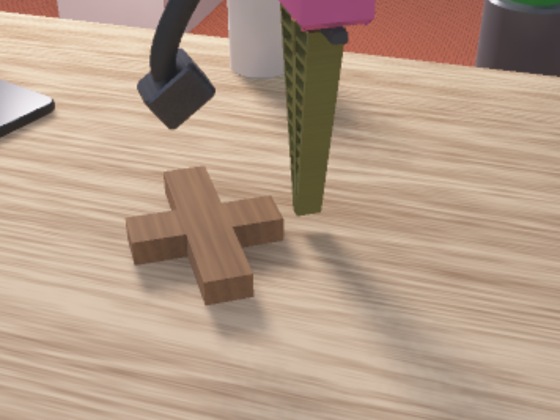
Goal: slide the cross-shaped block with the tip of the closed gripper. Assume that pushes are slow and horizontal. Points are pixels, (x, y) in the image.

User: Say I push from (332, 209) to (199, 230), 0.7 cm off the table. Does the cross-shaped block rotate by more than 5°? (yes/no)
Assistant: no

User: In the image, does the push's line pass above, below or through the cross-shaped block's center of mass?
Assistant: Through it

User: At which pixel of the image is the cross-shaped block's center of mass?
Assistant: (204, 229)

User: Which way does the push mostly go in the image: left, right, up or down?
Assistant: left
